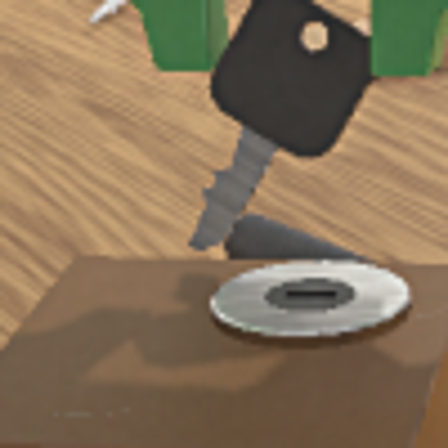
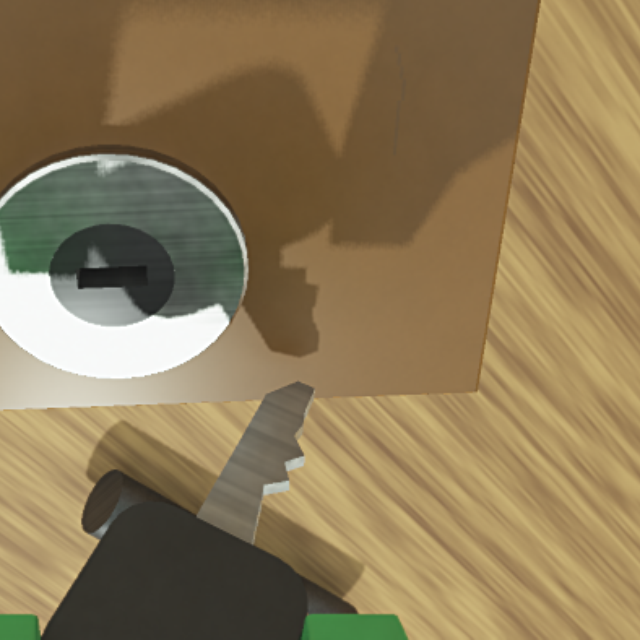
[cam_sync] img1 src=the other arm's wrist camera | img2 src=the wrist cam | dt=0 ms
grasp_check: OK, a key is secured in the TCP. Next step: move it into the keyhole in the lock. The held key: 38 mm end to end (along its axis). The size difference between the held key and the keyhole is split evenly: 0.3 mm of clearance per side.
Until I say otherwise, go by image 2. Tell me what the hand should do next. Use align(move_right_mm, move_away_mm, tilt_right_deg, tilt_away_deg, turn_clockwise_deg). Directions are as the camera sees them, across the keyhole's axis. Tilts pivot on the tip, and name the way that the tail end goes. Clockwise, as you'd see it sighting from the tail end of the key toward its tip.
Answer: align(-18.8, -15.7, 31, -13, -3)
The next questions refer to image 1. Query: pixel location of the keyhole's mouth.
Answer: [310, 294]
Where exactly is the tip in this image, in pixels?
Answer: [195, 247]
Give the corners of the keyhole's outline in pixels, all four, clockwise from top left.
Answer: [287, 290], [338, 292], [334, 298], [283, 297]
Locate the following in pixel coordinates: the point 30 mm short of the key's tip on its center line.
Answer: [299, 64]
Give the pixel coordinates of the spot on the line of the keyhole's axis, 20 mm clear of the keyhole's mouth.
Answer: [303, 153]
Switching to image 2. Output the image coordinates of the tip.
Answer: [306, 389]
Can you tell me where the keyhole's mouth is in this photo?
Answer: [111, 277]
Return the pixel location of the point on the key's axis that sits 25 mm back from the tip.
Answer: [194, 596]
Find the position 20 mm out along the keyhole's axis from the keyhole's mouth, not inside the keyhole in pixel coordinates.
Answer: [102, 419]
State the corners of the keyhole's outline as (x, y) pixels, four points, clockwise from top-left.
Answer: [75, 268], [146, 265], [148, 285], [77, 288]
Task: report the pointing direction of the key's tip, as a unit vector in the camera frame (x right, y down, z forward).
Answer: [0.50, -0.63, 0.59]
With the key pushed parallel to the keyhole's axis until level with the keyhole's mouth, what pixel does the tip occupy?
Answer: [305, 384]
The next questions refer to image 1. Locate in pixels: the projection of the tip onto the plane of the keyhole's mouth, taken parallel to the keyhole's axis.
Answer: [195, 253]
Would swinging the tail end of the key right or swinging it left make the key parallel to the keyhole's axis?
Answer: left
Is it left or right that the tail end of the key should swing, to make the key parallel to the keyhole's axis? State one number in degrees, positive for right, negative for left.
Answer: -33
